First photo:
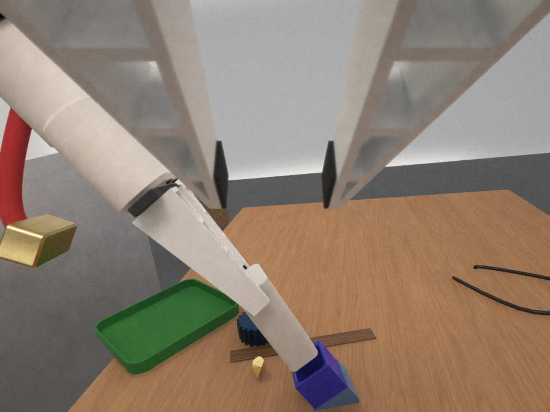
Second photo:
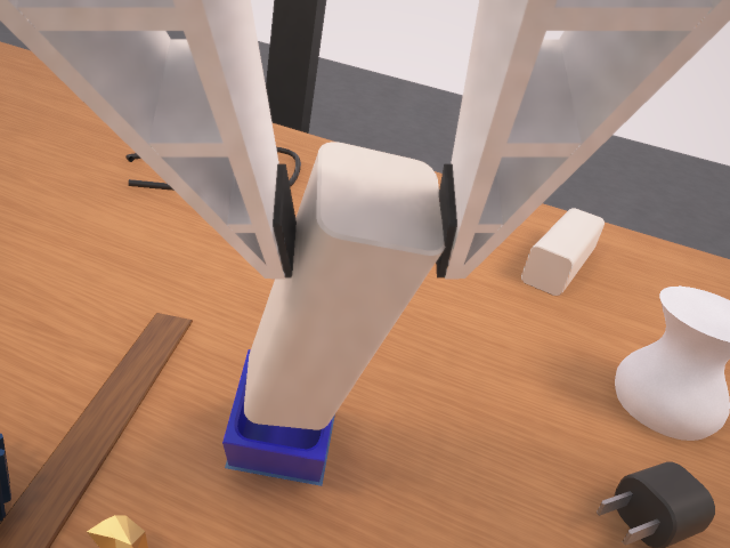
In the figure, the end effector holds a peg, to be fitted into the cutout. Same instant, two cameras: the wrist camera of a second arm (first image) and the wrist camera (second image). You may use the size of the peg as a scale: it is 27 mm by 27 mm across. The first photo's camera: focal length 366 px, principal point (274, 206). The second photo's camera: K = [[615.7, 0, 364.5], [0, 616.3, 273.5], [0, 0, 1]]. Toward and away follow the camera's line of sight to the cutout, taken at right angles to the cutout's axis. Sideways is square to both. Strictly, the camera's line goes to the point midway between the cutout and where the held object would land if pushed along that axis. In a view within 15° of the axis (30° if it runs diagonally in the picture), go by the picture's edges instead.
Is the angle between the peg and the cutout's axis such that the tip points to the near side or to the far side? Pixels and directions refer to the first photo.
Far side
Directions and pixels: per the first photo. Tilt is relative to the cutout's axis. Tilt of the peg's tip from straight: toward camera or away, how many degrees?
Away, 12°
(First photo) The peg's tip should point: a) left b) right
b
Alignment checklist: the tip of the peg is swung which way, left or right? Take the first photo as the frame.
left
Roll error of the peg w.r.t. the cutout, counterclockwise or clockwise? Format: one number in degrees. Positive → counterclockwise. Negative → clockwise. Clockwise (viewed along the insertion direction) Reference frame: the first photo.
9
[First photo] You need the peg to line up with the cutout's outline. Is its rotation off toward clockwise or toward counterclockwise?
It's off toward counterclockwise.
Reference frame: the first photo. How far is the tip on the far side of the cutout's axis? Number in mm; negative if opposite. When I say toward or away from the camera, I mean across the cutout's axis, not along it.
-1
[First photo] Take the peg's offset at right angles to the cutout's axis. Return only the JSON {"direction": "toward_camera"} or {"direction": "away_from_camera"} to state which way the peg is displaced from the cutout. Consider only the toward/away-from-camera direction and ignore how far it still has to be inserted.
{"direction": "toward_camera"}
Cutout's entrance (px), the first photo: (307, 362)
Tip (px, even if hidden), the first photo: (299, 353)
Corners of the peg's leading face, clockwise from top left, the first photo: (281, 351), (306, 334), (319, 354), (293, 373)
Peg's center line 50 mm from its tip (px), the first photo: (272, 315)
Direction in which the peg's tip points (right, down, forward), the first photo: [0.46, 0.77, 0.45]
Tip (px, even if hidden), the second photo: (288, 387)
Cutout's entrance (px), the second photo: (284, 402)
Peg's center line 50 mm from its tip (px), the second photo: (330, 301)
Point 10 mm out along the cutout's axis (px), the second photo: (285, 392)
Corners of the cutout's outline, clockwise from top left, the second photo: (254, 358), (332, 372), (317, 450), (233, 435)
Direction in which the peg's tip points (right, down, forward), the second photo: [-0.31, 0.58, 0.76]
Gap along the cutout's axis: 13 mm
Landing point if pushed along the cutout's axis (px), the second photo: (288, 401)
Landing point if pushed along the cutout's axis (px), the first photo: (308, 362)
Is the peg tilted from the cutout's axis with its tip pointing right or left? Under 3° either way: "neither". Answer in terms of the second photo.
Left
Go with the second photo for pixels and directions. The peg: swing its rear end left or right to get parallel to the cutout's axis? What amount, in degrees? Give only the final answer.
Left, 11°
